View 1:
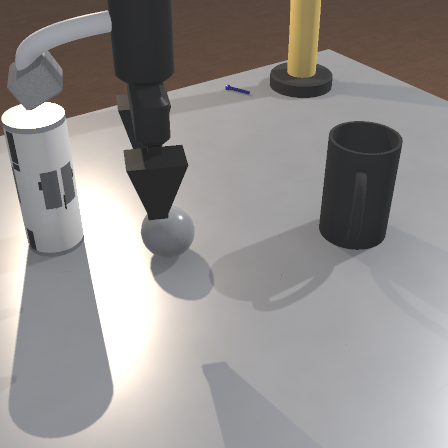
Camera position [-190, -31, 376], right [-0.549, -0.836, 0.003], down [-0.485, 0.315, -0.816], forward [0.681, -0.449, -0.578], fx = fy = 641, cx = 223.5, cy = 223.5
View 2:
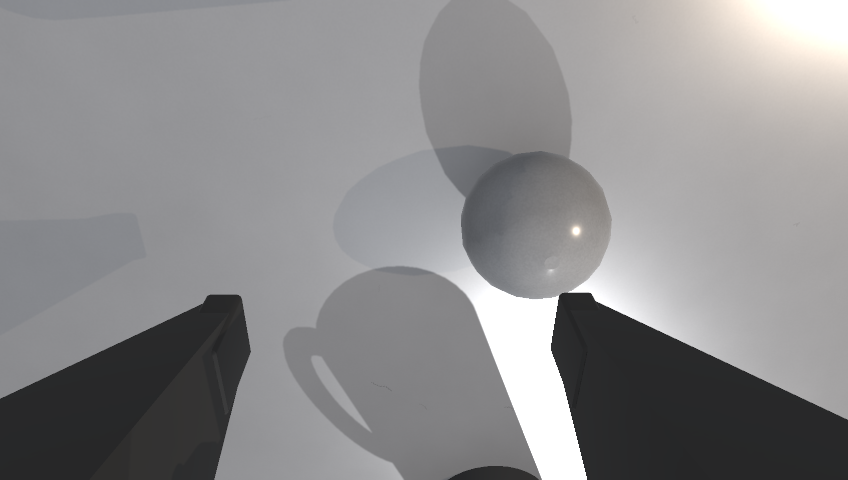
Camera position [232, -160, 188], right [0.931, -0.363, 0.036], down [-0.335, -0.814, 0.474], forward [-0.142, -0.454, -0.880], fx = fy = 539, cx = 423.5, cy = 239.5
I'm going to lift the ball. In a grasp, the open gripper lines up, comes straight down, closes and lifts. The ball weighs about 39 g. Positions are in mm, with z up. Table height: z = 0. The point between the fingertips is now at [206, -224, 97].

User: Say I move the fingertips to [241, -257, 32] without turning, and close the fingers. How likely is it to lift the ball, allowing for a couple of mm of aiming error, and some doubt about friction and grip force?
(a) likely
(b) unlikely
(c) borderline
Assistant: c

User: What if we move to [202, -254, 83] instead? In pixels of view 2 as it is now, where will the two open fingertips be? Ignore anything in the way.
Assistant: [309, 380] and [556, 377]

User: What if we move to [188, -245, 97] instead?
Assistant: [225, 416] and [503, 412]
